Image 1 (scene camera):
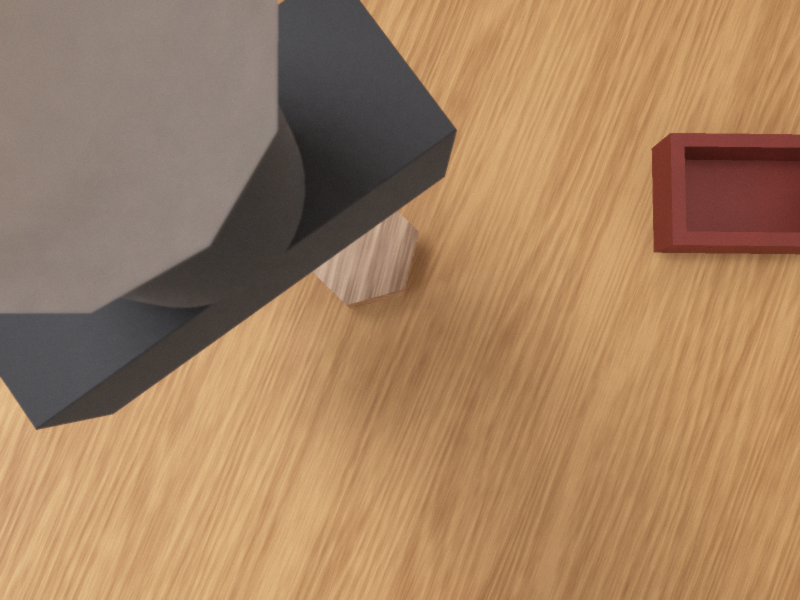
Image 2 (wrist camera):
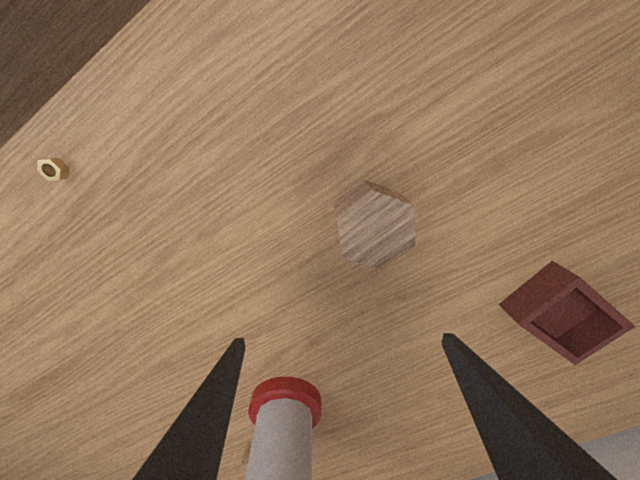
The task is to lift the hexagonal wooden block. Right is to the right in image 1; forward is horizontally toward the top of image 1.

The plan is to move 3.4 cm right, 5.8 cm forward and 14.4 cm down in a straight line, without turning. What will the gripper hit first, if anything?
The hexagonal wooden block
